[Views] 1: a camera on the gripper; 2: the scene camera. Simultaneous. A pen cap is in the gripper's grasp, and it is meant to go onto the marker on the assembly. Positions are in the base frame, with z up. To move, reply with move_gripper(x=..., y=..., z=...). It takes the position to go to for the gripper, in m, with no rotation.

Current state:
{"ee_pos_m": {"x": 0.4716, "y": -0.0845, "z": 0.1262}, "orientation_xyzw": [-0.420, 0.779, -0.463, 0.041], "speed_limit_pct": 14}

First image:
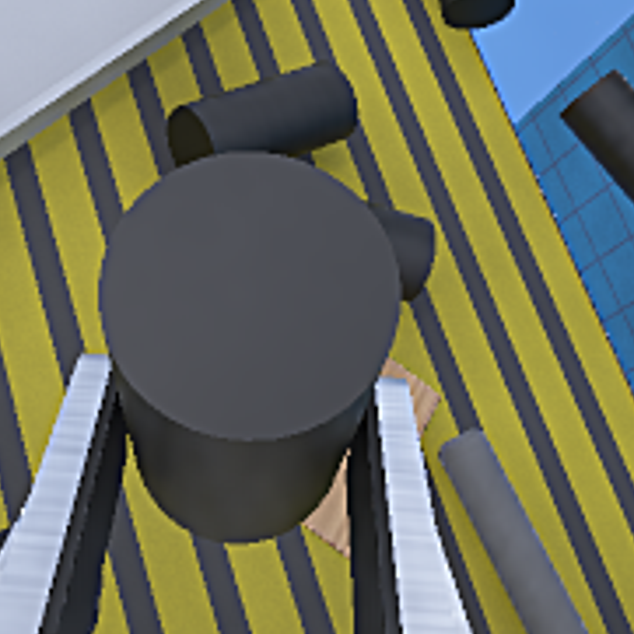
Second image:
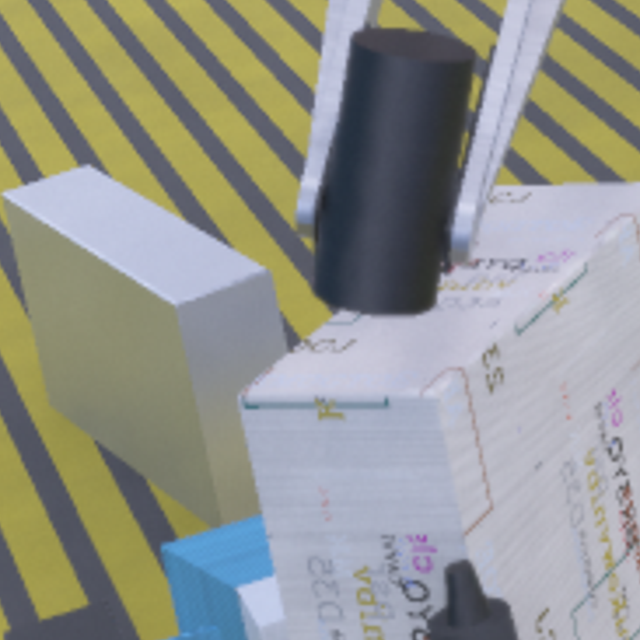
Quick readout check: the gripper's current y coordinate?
-0.0845 m

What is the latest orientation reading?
[-0.420, 0.779, -0.463, 0.041]
